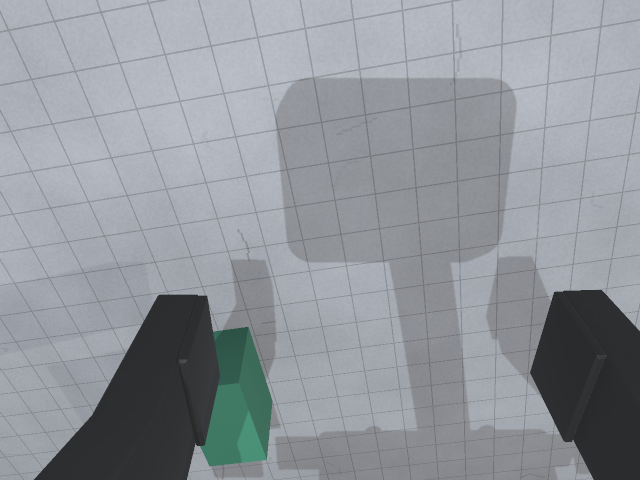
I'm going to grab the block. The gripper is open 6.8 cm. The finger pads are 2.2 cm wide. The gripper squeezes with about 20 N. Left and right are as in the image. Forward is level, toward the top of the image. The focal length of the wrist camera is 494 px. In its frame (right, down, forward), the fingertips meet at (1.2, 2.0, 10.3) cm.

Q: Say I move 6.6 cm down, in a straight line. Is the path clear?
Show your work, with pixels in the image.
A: Path of the gripper's tip: (377, 335) to (356, 194)
Height above the table: 5.2 cm to -1.4 cm
After 5.3 cm, a finger hits the table at (471, 244).
Answer: No.

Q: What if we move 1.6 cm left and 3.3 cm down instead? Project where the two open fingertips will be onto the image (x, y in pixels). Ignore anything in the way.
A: (174, 251) and (431, 248)

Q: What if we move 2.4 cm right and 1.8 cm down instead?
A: (327, 283) and (609, 281)
